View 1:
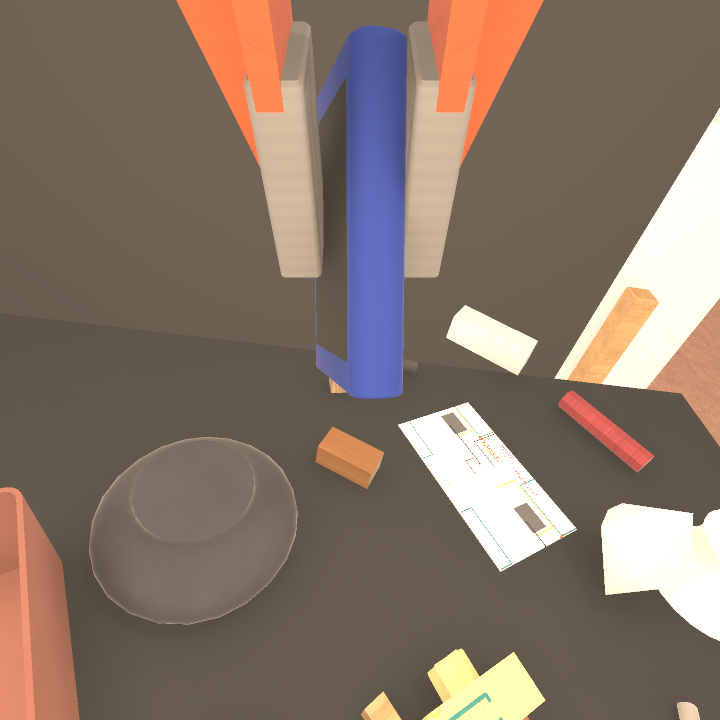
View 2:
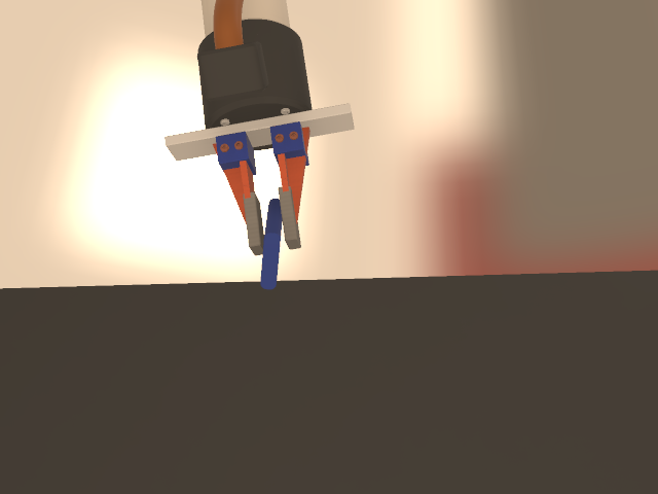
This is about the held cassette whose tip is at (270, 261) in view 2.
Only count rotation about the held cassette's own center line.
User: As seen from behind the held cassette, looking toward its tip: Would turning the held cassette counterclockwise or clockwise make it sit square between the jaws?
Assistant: Clockwise
